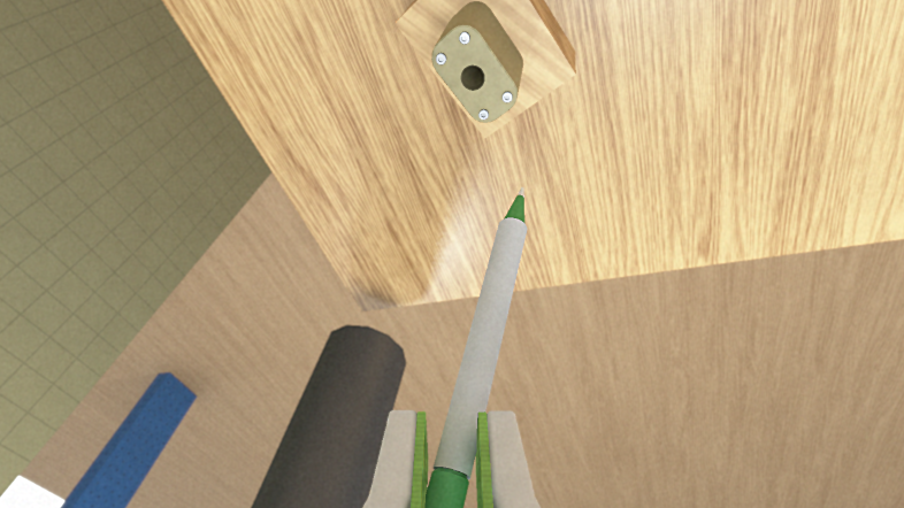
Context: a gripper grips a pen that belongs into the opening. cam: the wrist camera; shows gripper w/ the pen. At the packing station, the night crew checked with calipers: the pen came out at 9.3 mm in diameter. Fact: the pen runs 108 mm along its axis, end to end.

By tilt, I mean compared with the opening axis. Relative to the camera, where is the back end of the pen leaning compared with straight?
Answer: Away from the camera

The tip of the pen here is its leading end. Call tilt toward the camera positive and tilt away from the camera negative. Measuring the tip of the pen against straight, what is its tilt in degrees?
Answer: +13.4°

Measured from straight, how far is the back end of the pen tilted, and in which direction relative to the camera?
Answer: 13.4°, away from the camera

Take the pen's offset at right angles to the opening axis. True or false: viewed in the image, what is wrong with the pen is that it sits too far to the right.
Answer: True

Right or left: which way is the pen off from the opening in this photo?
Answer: It's off to the right.

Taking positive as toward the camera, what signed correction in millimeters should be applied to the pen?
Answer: +6 mm

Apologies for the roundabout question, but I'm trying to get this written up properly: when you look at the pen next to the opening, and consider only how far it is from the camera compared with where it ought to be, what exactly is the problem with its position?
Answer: It's too far from the camera

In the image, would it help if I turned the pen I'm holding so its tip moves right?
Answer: No

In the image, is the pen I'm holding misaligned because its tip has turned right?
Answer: Yes
